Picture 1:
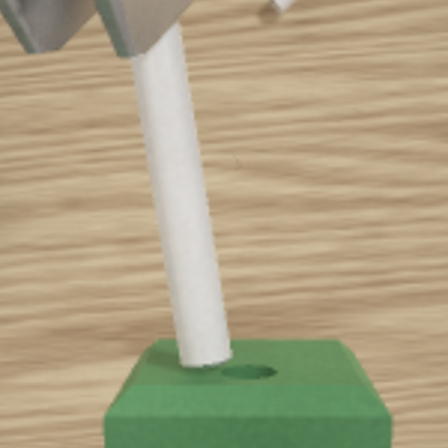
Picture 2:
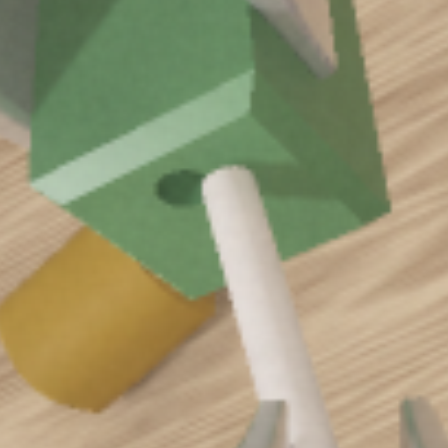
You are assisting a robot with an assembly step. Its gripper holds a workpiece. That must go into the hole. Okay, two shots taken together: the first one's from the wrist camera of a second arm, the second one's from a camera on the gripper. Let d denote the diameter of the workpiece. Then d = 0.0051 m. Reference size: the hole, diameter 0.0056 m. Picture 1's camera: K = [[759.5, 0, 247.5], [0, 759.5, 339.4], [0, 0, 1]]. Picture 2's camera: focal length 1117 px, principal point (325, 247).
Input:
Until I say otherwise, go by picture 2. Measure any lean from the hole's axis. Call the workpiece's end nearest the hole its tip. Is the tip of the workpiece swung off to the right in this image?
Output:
No.
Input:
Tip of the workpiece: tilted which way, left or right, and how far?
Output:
9° to the left
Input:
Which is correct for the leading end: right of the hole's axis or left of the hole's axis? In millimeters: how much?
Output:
Right, 4.0 mm
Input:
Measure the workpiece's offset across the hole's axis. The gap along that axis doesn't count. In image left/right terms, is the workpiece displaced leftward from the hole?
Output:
No
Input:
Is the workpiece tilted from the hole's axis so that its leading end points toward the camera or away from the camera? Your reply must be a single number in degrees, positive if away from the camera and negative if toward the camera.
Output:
2
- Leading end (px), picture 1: (207, 364)
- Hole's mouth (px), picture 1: (248, 371)
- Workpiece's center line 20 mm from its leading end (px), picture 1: (174, 159)
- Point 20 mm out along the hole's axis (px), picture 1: (248, 161)
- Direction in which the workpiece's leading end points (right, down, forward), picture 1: [0.15, 0.98, 0.15]
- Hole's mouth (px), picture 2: (184, 189)
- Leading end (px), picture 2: (227, 181)
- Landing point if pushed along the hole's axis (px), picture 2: (227, 177)
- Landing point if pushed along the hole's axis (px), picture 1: (207, 369)
